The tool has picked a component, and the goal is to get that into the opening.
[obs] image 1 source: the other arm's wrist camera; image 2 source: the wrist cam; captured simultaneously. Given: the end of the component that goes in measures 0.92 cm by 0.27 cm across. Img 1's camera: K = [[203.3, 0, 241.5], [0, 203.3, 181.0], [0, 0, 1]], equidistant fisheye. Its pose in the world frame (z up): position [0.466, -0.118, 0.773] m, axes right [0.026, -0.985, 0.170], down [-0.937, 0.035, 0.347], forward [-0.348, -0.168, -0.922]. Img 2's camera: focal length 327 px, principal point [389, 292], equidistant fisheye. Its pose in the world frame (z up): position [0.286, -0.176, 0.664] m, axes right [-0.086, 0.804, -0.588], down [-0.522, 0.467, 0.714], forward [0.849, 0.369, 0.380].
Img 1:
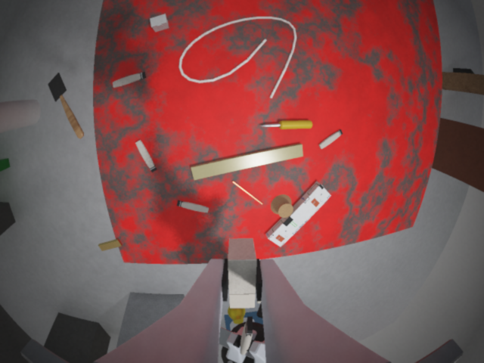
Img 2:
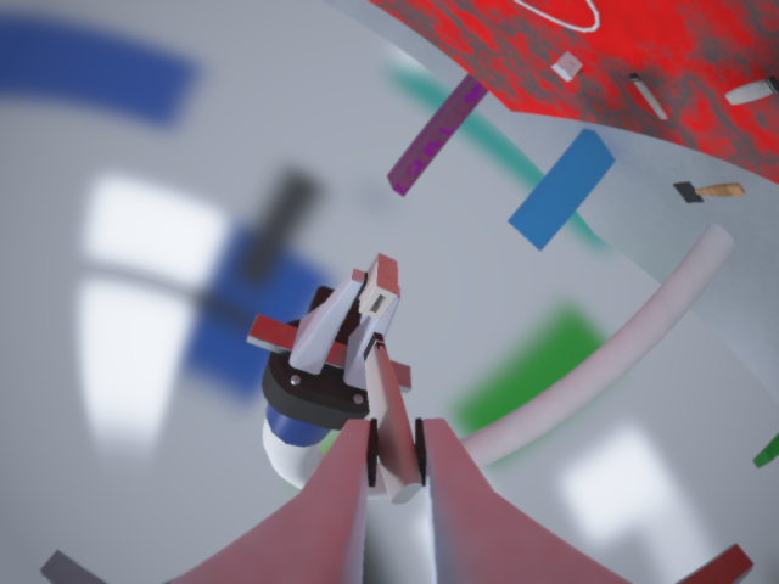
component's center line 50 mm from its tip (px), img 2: [403, 484]

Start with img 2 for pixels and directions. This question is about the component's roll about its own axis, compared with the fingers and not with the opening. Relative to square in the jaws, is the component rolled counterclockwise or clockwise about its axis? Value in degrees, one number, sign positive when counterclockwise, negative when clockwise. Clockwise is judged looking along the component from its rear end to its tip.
-26
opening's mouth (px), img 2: [378, 304]

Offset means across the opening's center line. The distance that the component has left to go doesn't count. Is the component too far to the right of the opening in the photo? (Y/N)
N

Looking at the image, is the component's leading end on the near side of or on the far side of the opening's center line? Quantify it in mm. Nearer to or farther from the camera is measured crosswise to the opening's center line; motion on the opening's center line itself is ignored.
near side, 8.6 mm

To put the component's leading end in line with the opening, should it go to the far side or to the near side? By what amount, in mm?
far side, 8.6 mm
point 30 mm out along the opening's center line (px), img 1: [241, 334]
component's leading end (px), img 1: [250, 323]
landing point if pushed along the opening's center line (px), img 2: [375, 286]
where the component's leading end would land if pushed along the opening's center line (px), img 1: [251, 284]
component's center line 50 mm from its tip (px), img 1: [243, 348]

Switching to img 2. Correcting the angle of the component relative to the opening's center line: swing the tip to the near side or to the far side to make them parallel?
near side
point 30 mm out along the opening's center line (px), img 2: [375, 362]
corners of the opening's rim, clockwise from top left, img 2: [380, 294], [387, 297], [376, 313], [369, 310]
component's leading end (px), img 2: [372, 343]
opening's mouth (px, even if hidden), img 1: [241, 295]

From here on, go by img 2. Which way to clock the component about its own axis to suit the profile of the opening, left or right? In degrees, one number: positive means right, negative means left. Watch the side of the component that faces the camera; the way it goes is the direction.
3

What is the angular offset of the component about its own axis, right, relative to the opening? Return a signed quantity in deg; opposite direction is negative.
-3
